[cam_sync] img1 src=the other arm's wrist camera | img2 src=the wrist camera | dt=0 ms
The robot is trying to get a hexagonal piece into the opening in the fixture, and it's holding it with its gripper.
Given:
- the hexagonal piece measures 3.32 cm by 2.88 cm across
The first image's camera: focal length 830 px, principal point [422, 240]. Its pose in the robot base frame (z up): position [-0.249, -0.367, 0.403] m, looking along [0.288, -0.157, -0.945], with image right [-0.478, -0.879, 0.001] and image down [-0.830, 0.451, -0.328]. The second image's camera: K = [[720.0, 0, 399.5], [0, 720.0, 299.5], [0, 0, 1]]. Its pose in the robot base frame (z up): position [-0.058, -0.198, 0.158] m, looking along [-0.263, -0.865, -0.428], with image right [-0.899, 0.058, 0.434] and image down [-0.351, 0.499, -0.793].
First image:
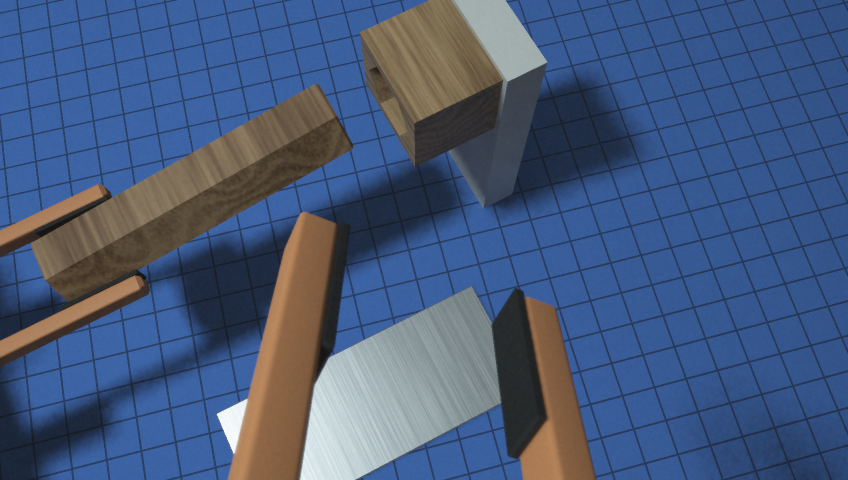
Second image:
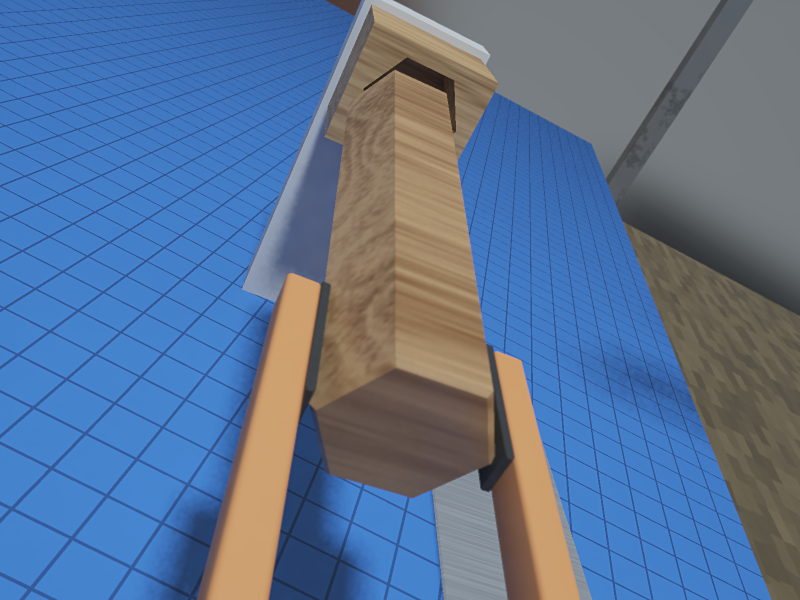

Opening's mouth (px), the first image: [388, 102]
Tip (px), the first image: [335, 115]
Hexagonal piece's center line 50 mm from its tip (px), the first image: [225, 176]
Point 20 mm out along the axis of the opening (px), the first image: [343, 123]
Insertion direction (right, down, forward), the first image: [0.88, -0.45, 0.16]
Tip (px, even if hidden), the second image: [399, 123]
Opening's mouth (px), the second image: [410, 110]
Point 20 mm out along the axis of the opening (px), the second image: [415, 128]
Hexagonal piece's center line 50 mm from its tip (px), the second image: [401, 205]
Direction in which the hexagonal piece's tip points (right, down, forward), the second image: [-0.01, -0.60, 0.80]
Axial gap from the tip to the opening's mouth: 21.0 mm
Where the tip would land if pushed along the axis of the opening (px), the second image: [396, 104]
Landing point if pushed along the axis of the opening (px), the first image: [382, 92]
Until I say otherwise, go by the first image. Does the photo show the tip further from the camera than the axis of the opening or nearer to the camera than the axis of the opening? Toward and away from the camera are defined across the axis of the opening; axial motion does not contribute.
Further
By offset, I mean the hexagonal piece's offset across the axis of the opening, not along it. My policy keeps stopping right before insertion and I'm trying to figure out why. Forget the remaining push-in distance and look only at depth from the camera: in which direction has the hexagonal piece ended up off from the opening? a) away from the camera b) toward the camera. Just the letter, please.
a
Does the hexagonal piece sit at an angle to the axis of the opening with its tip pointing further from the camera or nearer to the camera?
Nearer
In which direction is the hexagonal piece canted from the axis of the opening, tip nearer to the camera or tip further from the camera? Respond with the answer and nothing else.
Nearer
